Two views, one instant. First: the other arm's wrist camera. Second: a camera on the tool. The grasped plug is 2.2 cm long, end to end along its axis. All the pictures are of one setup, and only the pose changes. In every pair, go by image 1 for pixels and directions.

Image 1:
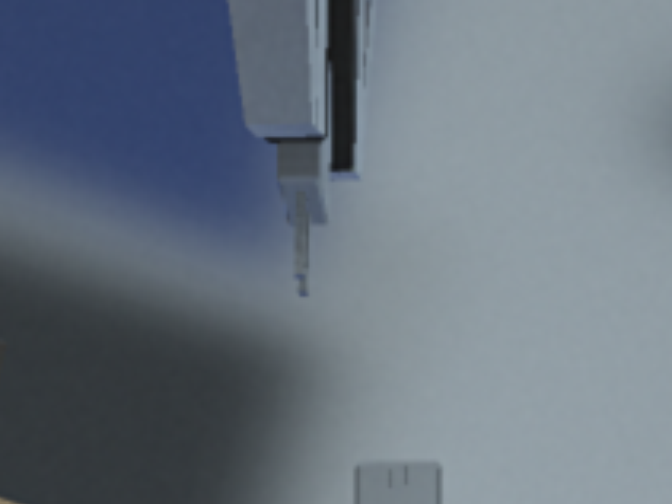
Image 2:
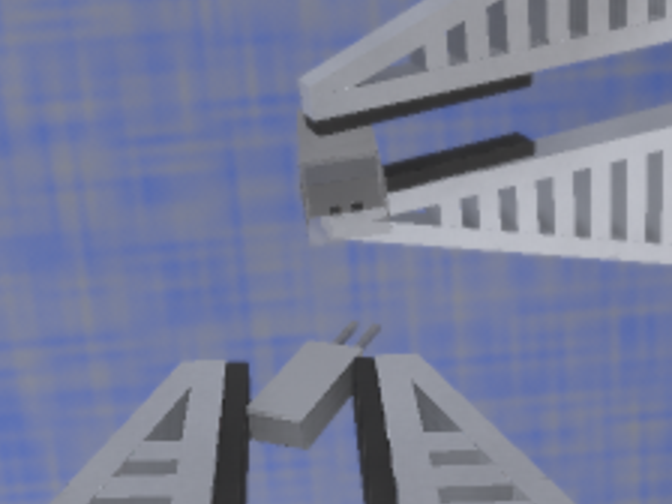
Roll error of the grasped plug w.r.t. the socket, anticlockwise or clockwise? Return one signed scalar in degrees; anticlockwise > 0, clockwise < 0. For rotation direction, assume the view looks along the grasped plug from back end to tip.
-3

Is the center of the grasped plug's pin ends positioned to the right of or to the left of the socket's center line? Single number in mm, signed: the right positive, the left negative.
-8

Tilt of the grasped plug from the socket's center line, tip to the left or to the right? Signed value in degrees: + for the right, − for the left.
-1
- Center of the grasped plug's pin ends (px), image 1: (301, 285)
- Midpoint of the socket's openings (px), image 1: (398, 463)
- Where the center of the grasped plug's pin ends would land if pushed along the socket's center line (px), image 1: (305, 463)
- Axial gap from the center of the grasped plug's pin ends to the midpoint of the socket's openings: 14 mm

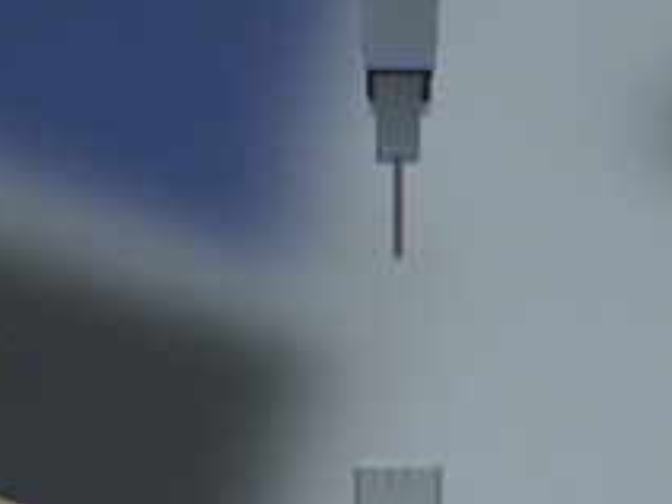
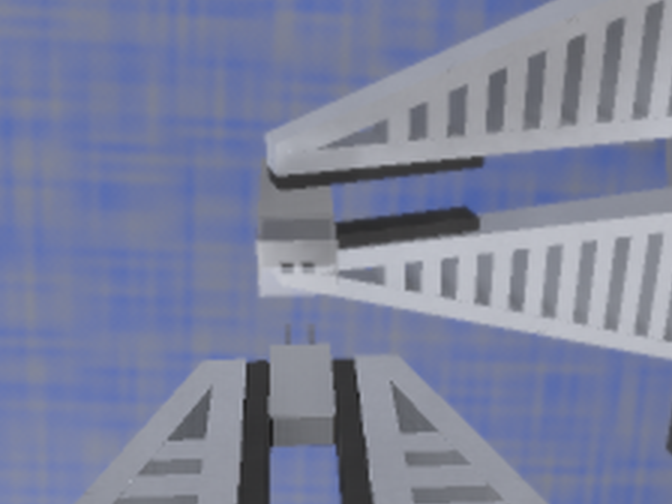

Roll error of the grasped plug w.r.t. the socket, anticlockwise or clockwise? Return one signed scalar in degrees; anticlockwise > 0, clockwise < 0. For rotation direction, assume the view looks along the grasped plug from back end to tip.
0

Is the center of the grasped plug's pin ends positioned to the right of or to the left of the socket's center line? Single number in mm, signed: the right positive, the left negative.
0

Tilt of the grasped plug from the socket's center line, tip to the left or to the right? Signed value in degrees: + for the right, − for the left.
0
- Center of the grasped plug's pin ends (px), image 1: (398, 256)
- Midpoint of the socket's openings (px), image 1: (398, 463)
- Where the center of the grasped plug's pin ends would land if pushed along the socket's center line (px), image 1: (398, 463)
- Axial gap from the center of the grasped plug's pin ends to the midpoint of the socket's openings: 16 mm

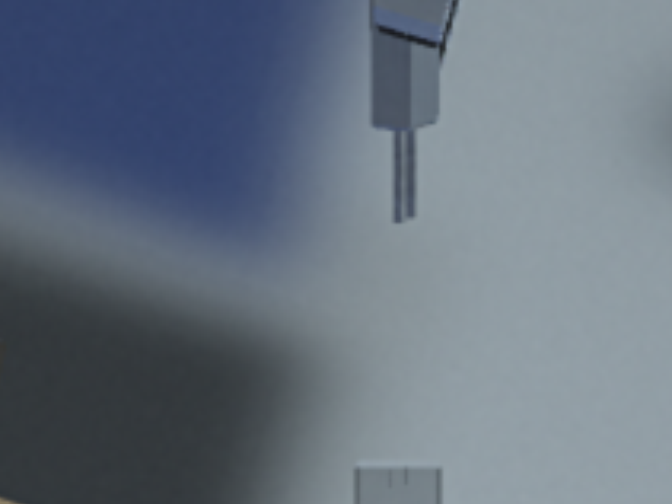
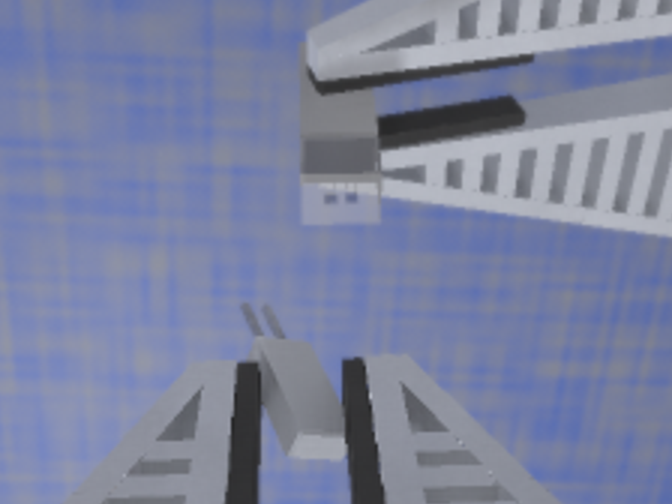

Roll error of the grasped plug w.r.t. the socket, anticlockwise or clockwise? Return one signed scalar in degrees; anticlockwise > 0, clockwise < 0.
-24

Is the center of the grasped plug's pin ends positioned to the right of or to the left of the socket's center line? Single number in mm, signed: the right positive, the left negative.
1

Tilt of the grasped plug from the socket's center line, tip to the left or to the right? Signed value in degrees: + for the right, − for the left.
0
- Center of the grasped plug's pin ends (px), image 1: (405, 220)
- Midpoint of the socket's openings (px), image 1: (398, 463)
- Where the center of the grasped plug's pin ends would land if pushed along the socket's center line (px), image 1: (405, 457)
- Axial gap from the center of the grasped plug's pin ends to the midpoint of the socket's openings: 21 mm

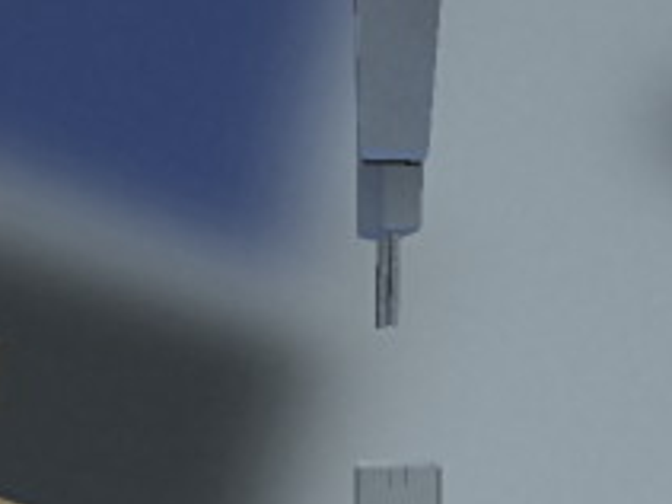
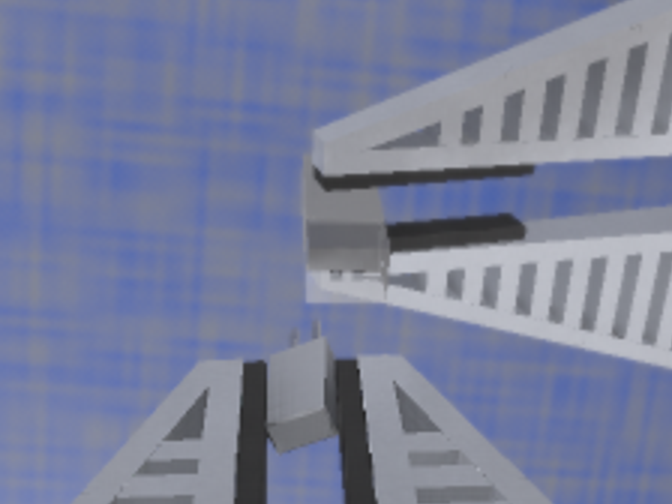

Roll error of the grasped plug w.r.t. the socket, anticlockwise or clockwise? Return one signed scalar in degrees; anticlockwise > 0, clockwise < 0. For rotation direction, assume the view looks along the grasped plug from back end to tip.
23

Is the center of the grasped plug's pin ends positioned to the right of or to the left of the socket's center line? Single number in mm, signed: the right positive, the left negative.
-1

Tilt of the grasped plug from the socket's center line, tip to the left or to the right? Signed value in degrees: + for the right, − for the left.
-1
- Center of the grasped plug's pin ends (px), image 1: (387, 327)
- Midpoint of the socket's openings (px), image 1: (398, 463)
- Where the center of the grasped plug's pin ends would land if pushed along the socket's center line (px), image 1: (387, 460)
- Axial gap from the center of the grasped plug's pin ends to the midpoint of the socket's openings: 11 mm

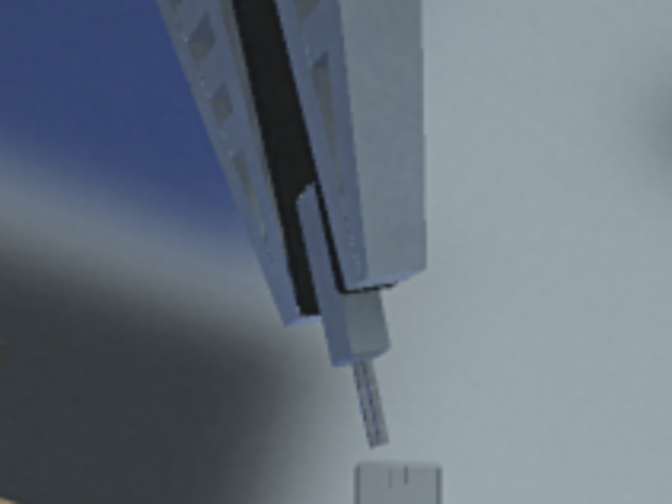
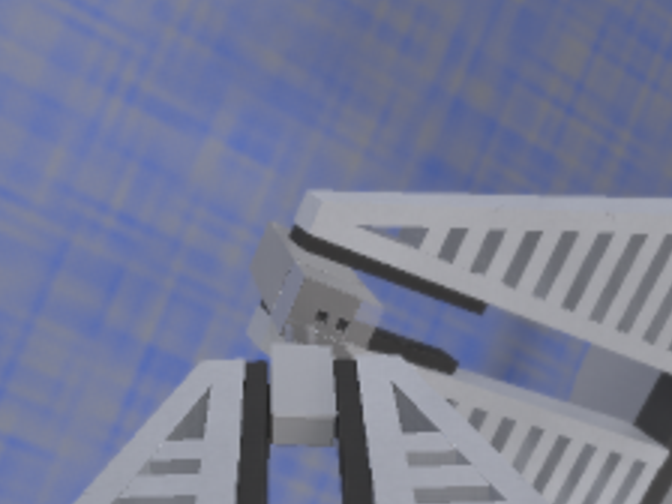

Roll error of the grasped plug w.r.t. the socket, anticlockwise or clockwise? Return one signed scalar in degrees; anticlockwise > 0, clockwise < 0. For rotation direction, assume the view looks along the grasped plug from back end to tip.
21

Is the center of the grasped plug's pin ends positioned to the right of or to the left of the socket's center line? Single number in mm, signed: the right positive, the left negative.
-2

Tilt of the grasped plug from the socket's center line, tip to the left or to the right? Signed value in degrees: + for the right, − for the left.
12
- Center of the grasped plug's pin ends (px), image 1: (379, 446)
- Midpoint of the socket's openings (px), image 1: (398, 463)
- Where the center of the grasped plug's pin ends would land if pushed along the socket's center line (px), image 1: (379, 461)
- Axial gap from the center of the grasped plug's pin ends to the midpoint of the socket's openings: 1 mm
